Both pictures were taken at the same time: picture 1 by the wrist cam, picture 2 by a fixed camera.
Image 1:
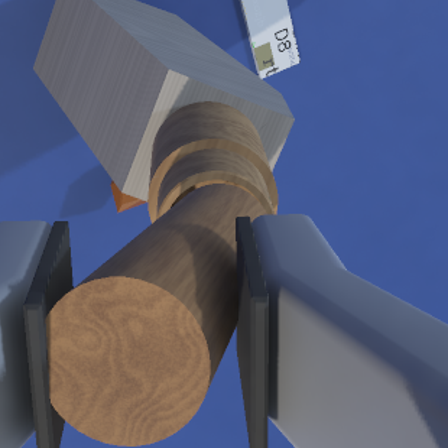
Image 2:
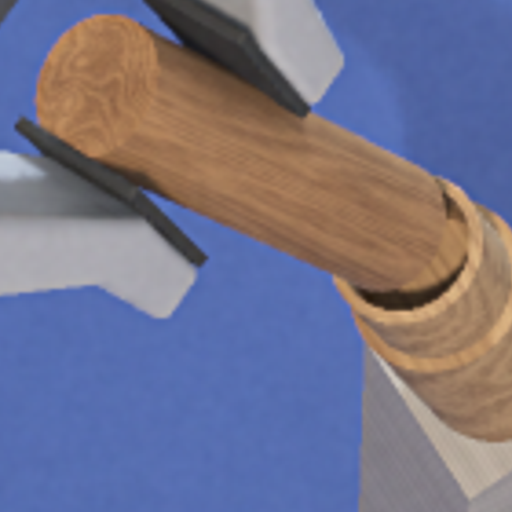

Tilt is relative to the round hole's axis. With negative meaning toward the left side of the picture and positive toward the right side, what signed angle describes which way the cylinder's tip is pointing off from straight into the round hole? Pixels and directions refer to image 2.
+14°
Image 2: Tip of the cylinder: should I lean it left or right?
Left.
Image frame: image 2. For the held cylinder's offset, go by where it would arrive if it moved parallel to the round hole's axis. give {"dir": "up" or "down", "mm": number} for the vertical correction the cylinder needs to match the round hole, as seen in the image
{"dir": "down", "mm": 1.0}
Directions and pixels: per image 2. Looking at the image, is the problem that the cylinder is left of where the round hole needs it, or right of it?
It's left of it.
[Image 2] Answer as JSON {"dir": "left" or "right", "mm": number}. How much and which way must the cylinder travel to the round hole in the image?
{"dir": "right", "mm": 0.7}
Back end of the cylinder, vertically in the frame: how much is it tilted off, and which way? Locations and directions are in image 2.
3°, down
